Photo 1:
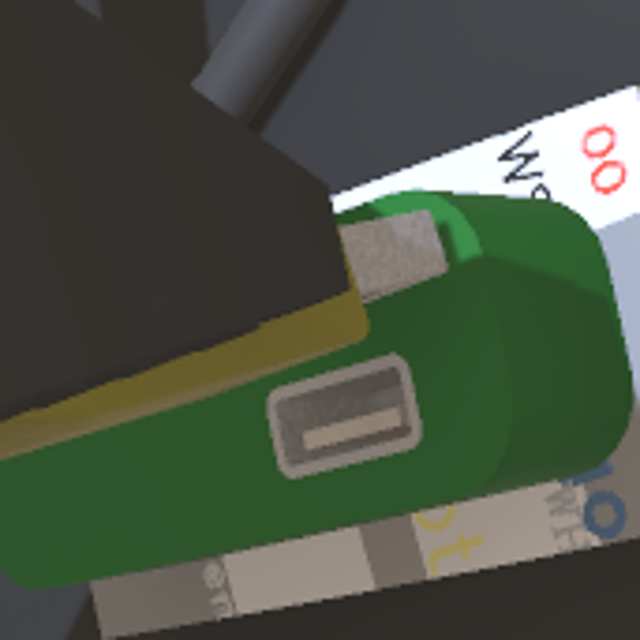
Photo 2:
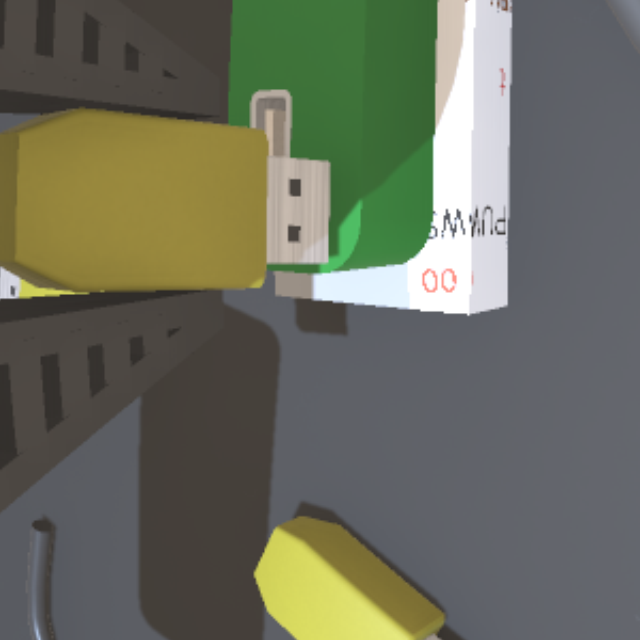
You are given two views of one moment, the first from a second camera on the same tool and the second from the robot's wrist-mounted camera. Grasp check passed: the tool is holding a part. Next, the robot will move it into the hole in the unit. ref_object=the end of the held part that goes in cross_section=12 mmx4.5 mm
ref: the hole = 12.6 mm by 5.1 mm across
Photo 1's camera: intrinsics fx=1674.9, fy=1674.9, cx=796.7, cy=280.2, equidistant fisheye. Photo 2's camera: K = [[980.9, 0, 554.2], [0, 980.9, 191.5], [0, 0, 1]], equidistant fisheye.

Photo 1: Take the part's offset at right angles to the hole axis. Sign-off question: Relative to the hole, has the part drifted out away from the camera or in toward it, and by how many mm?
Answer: In toward the camera, 6 mm
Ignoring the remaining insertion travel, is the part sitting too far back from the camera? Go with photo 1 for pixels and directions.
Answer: No.
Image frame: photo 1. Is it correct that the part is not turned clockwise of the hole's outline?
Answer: Yes
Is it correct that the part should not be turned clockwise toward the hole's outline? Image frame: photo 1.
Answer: No
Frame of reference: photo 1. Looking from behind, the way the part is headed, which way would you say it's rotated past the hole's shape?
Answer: Counterclockwise.
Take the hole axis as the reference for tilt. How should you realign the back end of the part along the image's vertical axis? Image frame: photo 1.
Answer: Tilt it up
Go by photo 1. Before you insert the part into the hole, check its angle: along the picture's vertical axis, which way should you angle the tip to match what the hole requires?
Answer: Down
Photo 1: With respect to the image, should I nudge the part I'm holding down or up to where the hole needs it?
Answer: down
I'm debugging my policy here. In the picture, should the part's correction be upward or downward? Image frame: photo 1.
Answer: Downward
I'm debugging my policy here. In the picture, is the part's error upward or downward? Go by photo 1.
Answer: Upward
